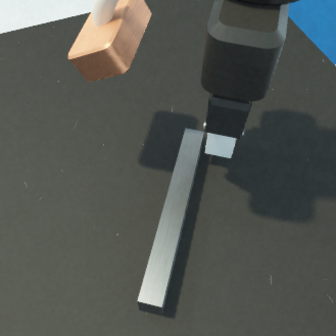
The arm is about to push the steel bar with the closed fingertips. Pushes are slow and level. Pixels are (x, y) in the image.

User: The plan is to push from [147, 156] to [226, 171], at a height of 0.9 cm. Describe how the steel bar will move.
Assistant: It slides, and turns clockwise by about 35° (seen from above).
